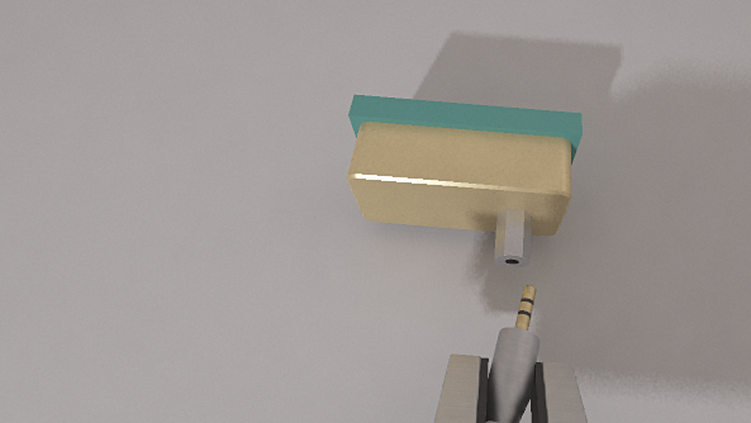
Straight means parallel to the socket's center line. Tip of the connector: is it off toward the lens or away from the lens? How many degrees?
Away from the lens, 11°
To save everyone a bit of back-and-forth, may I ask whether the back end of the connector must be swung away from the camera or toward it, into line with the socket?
Away
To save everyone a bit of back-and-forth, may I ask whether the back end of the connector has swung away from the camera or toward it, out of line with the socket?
Toward
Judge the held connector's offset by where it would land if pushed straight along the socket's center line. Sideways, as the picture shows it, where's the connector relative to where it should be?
Too far right
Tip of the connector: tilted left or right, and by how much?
Right by 10°
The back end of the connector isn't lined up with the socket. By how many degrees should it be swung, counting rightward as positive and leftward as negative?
+10°
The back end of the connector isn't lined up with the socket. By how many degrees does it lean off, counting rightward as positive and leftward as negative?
-10°
